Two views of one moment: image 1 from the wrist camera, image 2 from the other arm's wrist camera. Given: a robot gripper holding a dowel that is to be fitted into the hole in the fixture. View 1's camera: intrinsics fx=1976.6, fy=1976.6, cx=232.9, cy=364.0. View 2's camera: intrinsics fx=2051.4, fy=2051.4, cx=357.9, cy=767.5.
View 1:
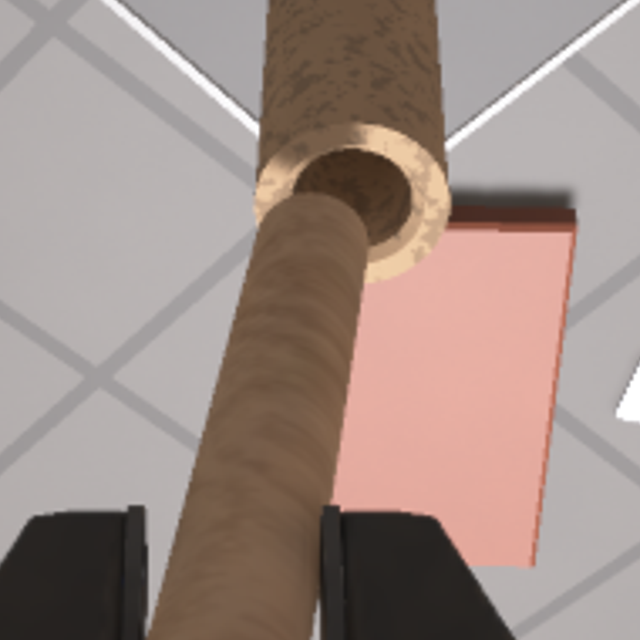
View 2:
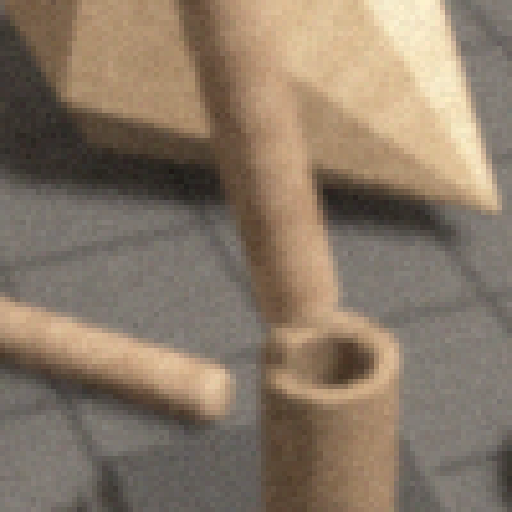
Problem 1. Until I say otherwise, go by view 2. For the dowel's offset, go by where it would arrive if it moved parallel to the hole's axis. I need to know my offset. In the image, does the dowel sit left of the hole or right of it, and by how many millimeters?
Left of it, 2.6 mm

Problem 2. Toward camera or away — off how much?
1.6 mm toward the camera.

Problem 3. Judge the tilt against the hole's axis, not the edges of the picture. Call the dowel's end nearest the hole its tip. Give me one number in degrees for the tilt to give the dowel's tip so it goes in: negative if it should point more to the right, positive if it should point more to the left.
+12°

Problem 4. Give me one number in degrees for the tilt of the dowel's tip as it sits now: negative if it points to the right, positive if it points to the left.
-12°
